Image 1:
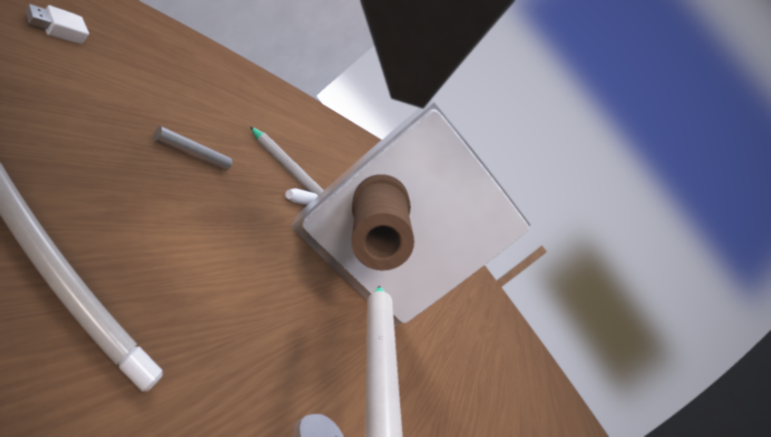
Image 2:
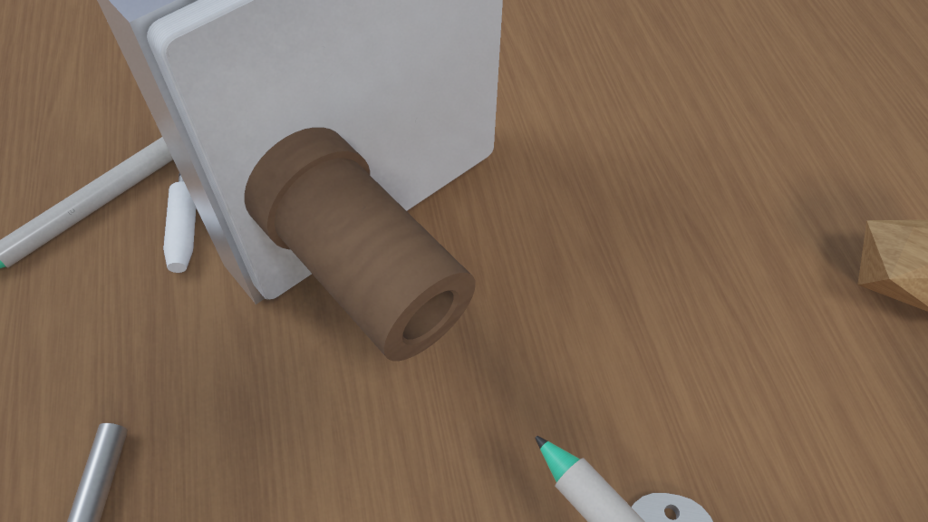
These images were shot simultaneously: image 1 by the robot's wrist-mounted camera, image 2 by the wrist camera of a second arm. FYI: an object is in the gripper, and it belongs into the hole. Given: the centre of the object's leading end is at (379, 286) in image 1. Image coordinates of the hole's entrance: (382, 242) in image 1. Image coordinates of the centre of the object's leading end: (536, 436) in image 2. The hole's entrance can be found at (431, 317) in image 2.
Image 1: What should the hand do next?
It's lined up and straight, so push it straight in.

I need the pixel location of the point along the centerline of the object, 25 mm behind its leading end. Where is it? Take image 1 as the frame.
(380, 327)

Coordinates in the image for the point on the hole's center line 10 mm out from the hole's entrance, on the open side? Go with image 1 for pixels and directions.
(383, 252)

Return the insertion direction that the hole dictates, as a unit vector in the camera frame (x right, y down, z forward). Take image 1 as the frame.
[-0.03, -0.38, 0.92]

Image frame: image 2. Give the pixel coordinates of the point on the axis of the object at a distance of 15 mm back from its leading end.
(586, 490)

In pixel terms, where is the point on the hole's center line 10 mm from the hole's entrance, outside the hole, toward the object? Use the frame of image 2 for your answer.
(459, 347)

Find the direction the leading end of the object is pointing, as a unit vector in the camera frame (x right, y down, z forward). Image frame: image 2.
[-0.65, -0.64, 0.42]

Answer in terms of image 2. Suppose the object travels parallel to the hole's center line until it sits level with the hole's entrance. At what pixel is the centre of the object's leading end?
(429, 323)

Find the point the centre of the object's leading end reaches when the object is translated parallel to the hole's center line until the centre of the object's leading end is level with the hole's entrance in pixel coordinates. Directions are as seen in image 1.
(378, 244)

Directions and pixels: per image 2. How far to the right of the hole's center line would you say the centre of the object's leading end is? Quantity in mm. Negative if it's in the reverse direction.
-1.3

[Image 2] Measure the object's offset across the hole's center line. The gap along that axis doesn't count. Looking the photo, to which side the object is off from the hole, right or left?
Left

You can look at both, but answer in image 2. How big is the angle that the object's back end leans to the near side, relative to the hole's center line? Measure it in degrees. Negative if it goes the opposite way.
0
